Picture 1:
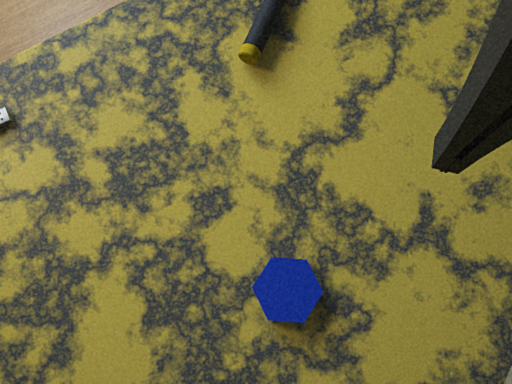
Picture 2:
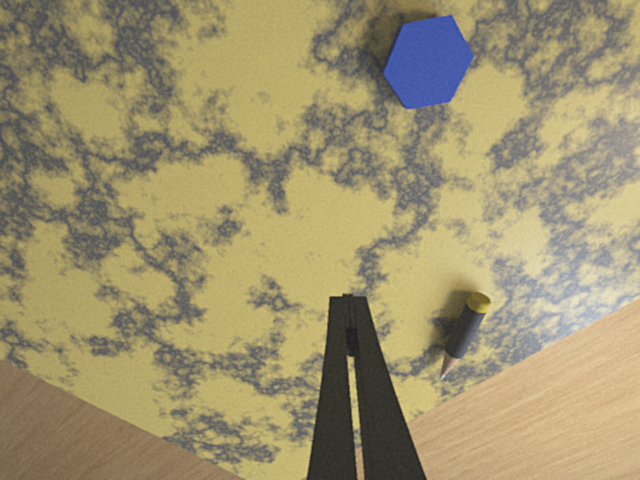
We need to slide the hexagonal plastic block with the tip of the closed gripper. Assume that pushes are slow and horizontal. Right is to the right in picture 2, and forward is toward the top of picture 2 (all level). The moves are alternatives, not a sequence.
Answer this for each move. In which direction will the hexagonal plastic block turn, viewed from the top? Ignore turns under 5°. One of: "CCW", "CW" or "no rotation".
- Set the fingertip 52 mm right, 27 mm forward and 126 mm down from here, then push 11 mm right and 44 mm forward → CCW
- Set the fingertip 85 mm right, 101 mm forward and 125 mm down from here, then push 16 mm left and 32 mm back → CW
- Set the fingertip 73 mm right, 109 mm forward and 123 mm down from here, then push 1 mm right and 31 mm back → CW
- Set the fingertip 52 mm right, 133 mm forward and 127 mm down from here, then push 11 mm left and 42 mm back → CCW
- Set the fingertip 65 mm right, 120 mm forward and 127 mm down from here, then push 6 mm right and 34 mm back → CW
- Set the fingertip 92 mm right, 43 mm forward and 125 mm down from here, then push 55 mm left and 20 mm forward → CW
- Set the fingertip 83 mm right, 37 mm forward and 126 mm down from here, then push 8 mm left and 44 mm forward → CCW
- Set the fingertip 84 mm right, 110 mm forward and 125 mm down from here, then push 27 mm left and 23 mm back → CCW
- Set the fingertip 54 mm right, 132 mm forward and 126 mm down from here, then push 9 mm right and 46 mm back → CW
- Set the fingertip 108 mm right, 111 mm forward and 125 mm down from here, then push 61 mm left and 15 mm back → CCW
